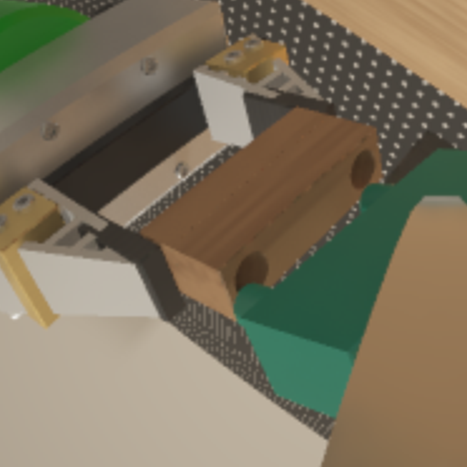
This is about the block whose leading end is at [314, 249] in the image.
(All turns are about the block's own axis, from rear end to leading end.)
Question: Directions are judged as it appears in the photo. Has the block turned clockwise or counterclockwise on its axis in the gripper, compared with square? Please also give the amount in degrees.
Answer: counterclockwise, 6 degrees
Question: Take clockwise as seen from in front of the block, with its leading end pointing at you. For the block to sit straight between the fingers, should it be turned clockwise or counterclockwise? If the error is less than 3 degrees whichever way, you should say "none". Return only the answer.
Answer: counterclockwise
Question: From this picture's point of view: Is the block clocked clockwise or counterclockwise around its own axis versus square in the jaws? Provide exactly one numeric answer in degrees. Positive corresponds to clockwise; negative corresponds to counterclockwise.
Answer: -6
